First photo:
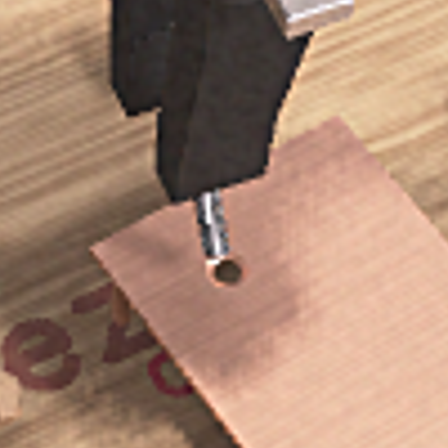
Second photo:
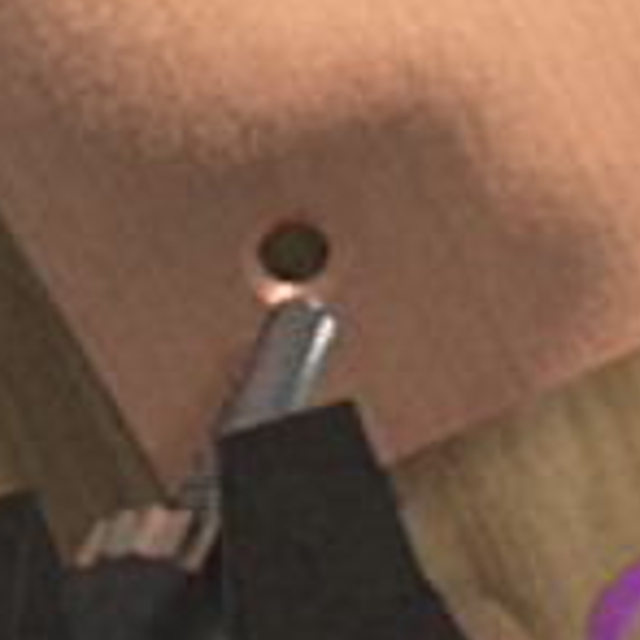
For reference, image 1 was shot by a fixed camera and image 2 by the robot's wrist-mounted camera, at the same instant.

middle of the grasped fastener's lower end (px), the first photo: (216, 251)
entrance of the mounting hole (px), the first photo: (226, 269)
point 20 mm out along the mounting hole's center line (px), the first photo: (232, 217)
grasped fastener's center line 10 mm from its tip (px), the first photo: (210, 214)
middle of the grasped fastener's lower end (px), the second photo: (301, 322)
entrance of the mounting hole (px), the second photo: (294, 258)
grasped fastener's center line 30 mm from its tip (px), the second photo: (194, 547)
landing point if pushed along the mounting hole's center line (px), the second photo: (296, 286)
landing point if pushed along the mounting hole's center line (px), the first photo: (214, 270)
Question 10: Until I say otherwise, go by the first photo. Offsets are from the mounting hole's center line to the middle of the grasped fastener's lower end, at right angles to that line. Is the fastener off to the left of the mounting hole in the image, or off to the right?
It's off to the left.
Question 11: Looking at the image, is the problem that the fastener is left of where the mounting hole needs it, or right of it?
It's left of it.
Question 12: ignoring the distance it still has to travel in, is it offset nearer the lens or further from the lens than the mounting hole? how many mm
nearer the lens, 1 mm
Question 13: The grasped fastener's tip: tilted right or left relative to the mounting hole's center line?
right
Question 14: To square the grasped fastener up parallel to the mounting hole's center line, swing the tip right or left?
left
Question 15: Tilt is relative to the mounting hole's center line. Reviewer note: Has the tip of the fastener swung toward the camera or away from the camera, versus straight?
The tip has swung 16° toward the camera.
